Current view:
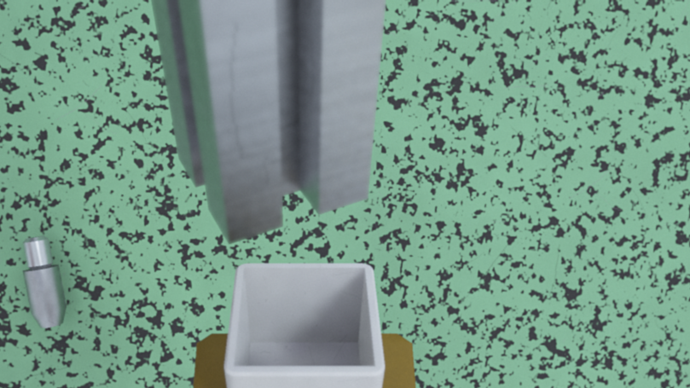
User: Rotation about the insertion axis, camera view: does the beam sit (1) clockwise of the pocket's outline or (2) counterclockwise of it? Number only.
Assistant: 2
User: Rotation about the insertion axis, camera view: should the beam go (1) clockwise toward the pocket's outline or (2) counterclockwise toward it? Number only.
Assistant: 1
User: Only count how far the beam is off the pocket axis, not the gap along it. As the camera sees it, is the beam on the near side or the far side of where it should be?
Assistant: the far side
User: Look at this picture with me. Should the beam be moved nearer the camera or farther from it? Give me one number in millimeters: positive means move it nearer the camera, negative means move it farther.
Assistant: +5 mm
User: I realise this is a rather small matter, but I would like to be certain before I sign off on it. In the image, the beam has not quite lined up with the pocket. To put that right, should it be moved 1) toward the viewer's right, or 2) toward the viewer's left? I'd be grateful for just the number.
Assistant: 1
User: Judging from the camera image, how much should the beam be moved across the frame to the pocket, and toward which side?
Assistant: 5 mm toward the right
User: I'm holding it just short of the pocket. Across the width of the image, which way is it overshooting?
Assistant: To the left.
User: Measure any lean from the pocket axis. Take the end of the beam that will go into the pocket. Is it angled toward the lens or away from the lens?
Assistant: Away from the lens
